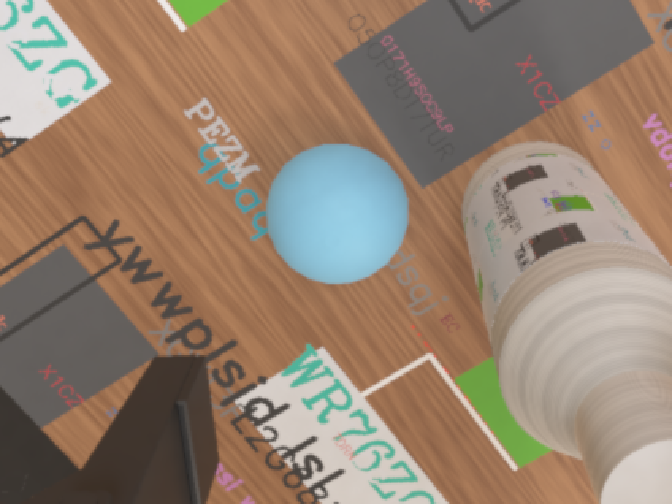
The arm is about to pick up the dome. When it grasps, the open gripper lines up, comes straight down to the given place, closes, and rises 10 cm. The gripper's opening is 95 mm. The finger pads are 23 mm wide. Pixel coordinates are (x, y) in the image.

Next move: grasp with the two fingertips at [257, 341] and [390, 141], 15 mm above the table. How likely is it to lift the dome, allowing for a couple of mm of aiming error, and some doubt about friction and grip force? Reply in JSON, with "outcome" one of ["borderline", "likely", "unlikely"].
{"outcome": "borderline"}
